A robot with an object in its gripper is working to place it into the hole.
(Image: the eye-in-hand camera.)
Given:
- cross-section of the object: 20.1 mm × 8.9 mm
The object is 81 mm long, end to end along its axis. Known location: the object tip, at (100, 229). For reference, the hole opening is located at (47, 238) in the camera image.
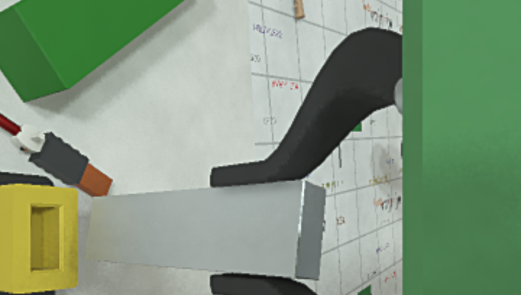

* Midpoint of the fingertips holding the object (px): (219, 231)
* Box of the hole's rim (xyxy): [32, 206, 61, 271]
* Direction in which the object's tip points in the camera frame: [-0.72, 0.00, 0.70]
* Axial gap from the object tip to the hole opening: 21.2 mm
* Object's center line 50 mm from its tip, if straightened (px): (220, 230)
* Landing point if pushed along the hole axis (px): (63, 229)
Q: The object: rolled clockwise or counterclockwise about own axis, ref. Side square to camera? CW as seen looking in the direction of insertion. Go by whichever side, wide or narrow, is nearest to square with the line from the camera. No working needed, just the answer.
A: Clockwise
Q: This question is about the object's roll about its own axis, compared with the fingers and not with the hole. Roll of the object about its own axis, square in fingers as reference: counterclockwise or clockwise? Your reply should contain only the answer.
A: Clockwise
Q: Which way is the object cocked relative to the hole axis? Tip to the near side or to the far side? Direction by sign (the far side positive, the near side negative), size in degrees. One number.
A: +5
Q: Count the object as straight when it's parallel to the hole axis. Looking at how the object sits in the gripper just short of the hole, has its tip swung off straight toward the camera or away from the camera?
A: Its tip has swung 5° away from the camera.
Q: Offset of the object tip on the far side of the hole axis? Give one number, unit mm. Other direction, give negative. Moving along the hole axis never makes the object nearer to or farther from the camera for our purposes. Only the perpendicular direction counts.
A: +6.1
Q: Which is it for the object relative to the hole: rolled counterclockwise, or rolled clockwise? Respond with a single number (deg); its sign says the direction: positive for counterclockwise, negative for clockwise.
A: -8
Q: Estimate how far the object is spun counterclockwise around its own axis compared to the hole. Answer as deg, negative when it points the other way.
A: -8
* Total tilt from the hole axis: 5 degrees
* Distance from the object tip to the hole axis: 6.9 mm
